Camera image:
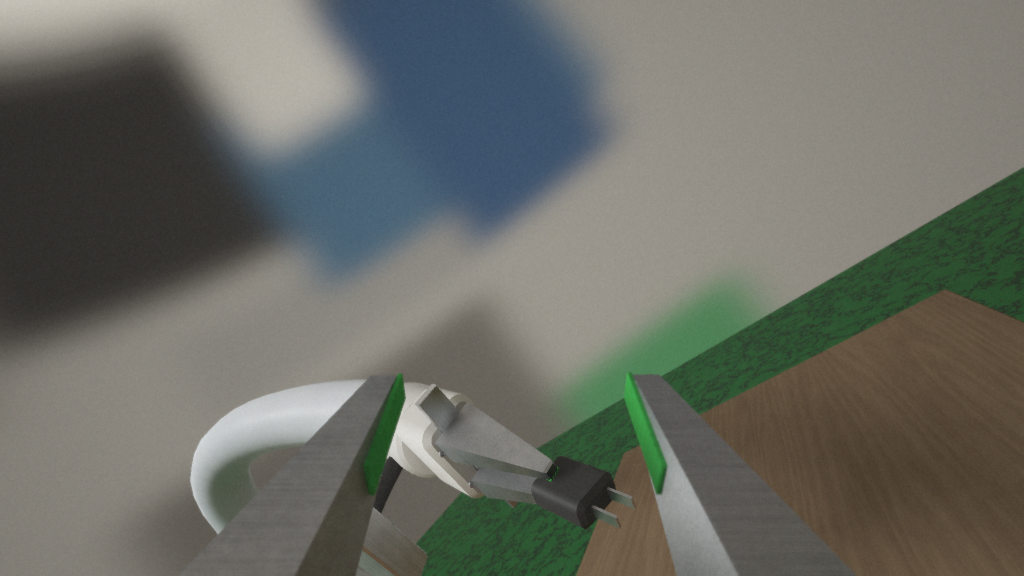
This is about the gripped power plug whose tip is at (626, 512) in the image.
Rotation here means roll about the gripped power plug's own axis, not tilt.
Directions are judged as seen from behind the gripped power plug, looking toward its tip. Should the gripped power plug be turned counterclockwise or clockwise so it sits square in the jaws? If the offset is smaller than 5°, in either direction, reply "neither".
clockwise

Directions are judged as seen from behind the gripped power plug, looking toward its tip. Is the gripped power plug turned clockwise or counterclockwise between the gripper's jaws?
counterclockwise

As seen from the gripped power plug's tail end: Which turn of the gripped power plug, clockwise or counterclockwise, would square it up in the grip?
clockwise
